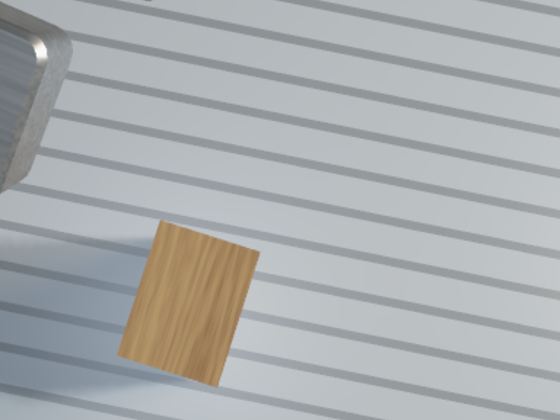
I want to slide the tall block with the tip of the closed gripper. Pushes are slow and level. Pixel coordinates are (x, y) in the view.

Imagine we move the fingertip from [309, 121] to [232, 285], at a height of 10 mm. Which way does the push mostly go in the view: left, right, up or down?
down

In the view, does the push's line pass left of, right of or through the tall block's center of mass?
Right of it

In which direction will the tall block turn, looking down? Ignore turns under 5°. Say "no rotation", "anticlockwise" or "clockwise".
clockwise
